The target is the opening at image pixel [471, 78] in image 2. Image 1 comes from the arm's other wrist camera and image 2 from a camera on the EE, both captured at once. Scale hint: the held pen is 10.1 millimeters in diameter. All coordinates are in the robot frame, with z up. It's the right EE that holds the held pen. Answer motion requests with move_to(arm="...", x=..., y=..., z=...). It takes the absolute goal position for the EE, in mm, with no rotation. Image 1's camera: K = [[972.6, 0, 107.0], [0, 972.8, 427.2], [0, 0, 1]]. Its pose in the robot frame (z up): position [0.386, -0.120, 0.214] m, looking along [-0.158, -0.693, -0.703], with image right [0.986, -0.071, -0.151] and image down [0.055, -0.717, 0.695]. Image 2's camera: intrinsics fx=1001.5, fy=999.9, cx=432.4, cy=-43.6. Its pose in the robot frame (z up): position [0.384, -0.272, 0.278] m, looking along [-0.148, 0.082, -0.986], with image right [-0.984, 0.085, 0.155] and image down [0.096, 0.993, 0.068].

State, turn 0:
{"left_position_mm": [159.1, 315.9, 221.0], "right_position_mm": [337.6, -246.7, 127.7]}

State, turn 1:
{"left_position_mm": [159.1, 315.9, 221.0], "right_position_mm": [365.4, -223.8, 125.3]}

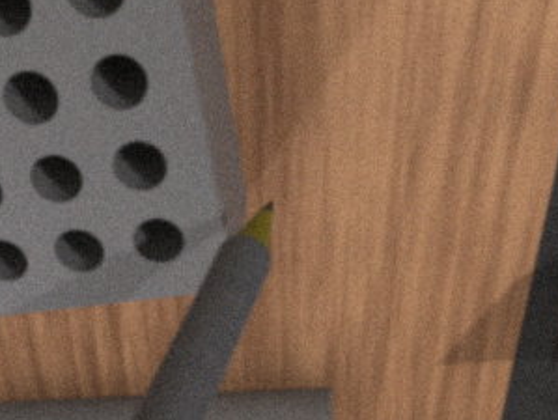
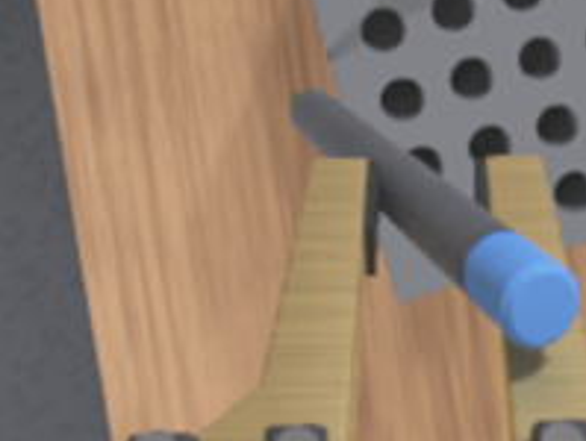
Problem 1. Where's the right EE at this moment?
[365.4, -223.8, 125.3]
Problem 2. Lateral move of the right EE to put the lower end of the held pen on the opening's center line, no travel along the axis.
move_to(arm="right", x=321.6, y=-221.5, z=125.3)
